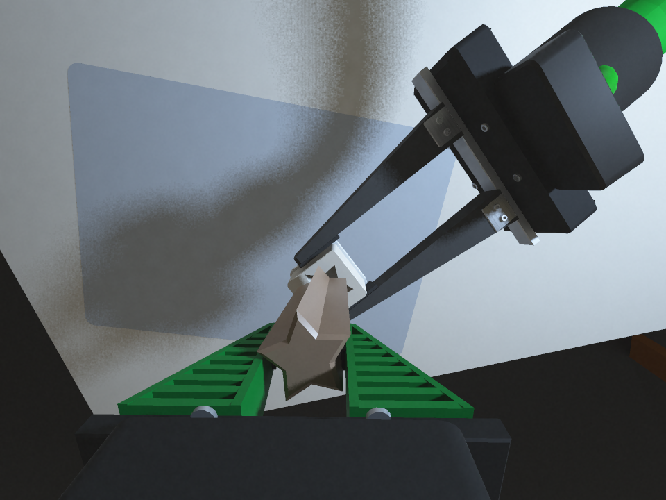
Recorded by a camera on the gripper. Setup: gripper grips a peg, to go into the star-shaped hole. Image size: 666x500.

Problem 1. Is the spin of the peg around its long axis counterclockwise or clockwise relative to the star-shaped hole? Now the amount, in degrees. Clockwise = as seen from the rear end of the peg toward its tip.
28° counterclockwise

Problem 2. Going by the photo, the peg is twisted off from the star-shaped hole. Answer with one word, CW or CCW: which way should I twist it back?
CW

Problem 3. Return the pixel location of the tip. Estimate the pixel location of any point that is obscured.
(323, 290)

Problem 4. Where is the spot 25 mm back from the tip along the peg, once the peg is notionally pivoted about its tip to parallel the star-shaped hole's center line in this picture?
(320, 307)

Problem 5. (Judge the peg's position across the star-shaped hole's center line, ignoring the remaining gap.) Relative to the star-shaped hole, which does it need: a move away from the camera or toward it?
away

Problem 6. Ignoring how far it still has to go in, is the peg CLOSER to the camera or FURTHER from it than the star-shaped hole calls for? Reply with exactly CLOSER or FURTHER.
CLOSER

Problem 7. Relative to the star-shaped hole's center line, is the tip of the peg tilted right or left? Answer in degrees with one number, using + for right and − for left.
+1

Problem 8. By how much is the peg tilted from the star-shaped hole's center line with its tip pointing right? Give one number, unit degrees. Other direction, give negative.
+1

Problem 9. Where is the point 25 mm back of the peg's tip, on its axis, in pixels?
(320, 301)

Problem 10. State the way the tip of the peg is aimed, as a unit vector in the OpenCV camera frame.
[0.02, -0.09, 1.00]

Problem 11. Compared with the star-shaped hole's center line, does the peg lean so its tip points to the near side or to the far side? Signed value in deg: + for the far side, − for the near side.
+7

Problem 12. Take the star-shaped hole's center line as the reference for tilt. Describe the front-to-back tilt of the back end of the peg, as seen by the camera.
Leaning toward the camera

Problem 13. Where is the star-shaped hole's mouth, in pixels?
(327, 289)

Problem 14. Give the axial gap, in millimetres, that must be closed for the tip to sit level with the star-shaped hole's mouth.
7 mm

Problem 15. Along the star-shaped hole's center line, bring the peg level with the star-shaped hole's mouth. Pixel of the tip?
(324, 285)

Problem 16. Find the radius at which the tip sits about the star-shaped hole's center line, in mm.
3
